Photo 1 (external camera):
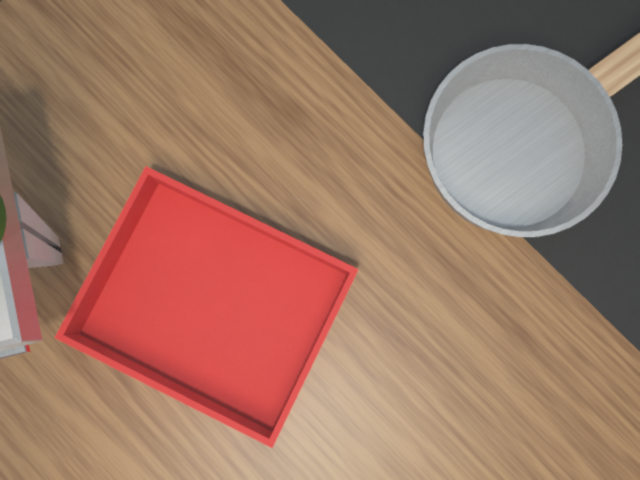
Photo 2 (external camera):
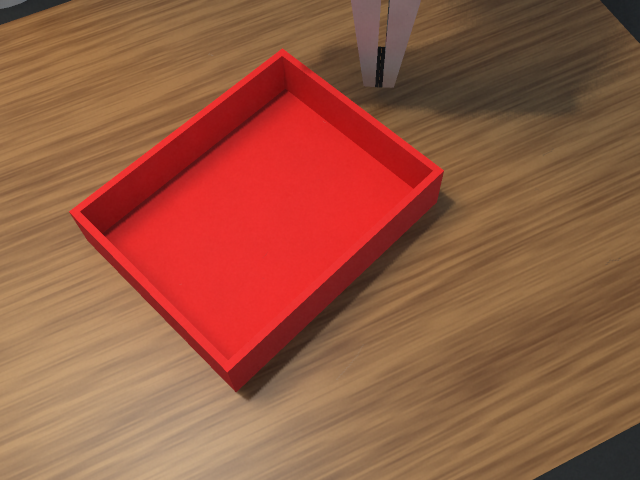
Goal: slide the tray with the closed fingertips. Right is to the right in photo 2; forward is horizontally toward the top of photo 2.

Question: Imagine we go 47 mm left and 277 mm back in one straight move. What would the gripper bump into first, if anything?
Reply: The tray
